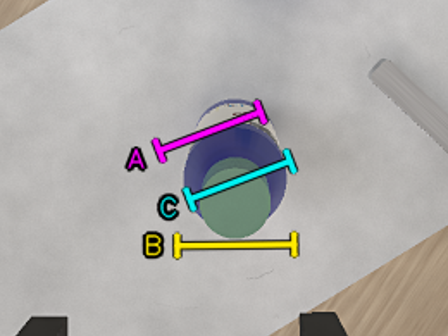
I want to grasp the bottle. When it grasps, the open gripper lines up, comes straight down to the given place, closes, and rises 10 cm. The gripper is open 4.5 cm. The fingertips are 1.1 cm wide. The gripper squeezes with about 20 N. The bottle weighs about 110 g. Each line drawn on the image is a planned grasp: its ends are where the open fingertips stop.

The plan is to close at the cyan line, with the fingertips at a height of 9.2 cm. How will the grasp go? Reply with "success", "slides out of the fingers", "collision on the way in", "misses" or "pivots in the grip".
success
